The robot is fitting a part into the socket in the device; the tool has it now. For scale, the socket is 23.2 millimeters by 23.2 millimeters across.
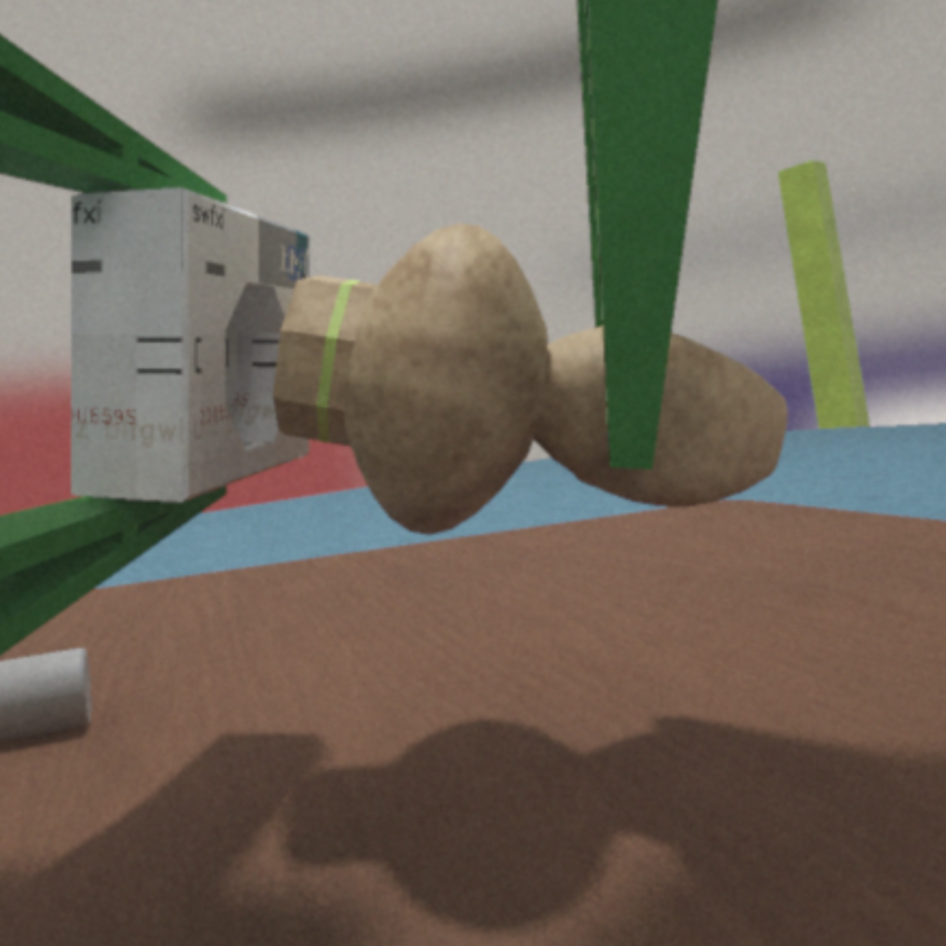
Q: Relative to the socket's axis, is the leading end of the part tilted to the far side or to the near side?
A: Near side
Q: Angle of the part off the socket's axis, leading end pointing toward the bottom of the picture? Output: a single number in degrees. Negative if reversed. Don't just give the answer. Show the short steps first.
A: Leading end at (294, 352)
50 mm back along its center line: (656, 411)
If it were straight, that would be at (671, 353)
The difference has a component of 60.3 px toward the bottom of the picture
At about 7.77 px/mm, that's 60.3 / 7.77 = 7.8 mm
Its rear end leans asin(7.8 / 50) = 9° that way, so its leading end points toward the top of the picture
Answer: -9
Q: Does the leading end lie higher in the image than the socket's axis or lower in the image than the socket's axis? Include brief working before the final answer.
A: Leading end at (294, 352), socket at (260, 365)
Gap along the axis ≈ 5.1 mm
Pushed straight in, it lands at (260, 351)
Its miss has a component of 13.3 px toward the top of the picture
Scale that way ≈ 6.96 px/mm
Offset = 13.3 / 6.96 = 1.9 mm
Answer: Higher
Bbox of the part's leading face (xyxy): [273, 278, 312, 427]
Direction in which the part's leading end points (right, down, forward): [-0.98, -0.16, 0.13]
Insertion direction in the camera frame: [-0.96, 0.00, 0.30]
